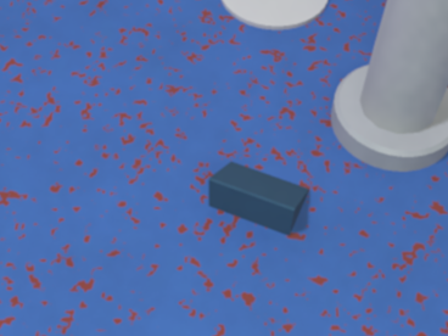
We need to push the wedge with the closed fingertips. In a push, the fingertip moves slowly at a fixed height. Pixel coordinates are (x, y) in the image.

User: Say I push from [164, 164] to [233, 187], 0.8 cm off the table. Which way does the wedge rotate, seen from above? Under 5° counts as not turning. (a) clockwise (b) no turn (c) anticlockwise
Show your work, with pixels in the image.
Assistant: In the image, it goes mostly right.
The center of mass is at [257, 195].
The push's line passes through the center of mass.
Pushing right, through the center of mass, slides it with almost no turn.
Answer: b
